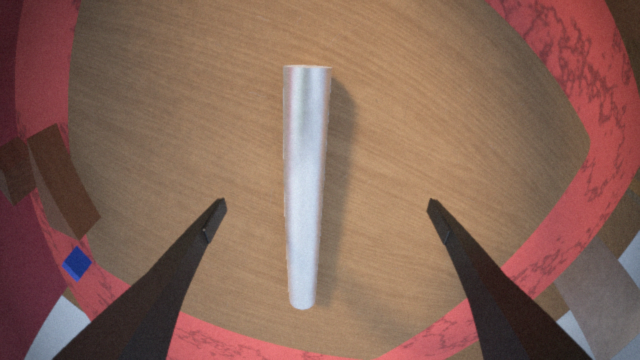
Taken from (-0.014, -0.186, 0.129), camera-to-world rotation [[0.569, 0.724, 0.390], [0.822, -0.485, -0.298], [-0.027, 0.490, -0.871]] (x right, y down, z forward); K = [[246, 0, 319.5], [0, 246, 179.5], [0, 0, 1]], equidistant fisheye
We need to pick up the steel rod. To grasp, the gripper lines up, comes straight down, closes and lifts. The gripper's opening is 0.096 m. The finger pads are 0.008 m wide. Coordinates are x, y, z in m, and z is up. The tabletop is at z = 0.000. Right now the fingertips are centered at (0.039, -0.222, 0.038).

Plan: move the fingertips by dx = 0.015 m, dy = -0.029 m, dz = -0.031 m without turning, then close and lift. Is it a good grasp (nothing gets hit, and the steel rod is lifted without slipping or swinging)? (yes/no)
yes

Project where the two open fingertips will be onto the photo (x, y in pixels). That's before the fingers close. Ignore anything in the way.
(229, 211) and (378, 213)

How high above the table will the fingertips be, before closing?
0.007 m

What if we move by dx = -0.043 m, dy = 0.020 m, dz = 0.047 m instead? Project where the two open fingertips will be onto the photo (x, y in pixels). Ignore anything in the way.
(111, 155) and (500, 152)

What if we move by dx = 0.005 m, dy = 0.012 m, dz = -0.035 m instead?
(266, 166) and (428, 167)

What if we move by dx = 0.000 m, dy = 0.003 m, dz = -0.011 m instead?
(237, 189) and (426, 189)

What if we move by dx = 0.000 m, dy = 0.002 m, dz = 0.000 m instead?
(229, 201) and (431, 202)

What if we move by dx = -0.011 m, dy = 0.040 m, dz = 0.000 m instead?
(273, 140) and (490, 146)
